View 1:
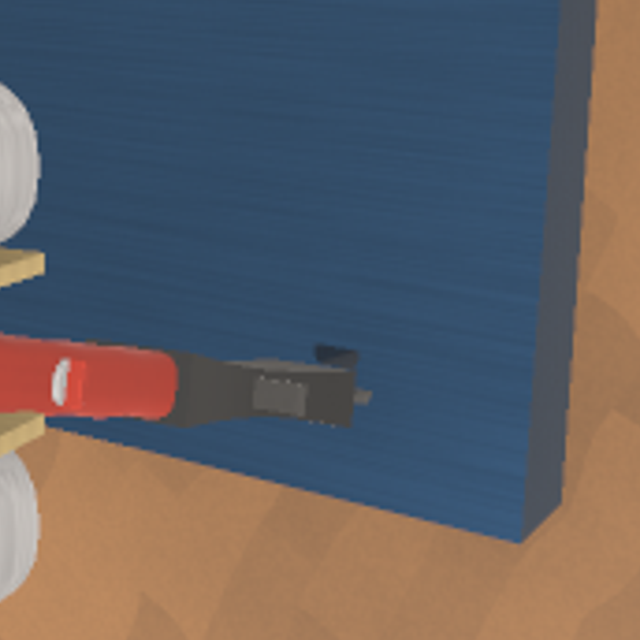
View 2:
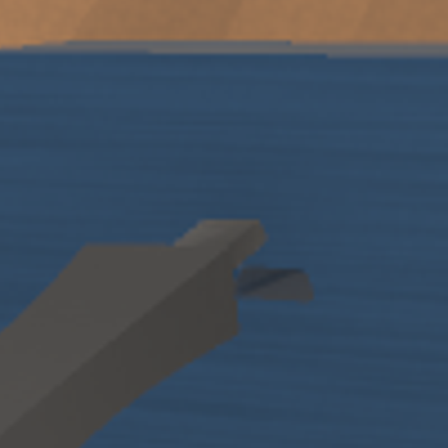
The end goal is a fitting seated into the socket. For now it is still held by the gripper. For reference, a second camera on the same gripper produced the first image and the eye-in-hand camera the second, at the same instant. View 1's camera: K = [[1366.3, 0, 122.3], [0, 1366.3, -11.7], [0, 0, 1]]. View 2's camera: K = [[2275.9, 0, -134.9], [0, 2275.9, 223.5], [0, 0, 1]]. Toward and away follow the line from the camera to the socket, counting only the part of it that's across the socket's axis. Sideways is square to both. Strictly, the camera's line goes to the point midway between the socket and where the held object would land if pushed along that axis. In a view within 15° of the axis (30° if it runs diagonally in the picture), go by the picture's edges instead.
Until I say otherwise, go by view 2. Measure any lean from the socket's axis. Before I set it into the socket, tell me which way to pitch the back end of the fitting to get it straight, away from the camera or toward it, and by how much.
Toward the camera by 4°

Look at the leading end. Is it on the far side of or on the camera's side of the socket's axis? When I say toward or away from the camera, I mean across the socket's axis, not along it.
far side

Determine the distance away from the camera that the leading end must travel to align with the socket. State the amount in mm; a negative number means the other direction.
-0.9

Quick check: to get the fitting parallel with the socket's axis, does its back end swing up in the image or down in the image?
up

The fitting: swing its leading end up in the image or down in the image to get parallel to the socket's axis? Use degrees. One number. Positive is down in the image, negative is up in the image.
8

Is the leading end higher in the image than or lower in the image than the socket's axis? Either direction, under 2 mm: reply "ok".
higher
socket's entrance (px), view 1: (336, 356)
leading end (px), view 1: (351, 395)
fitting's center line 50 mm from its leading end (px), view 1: (144, 382)
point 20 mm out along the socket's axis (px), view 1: (263, 381)
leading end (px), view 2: (232, 229)
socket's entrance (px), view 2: (273, 283)
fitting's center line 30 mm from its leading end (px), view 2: (50, 379)
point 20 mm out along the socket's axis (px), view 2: (166, 329)
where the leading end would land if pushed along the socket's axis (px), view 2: (238, 228)
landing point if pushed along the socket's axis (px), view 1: (354, 393)

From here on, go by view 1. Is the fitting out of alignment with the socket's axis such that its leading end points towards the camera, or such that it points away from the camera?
away
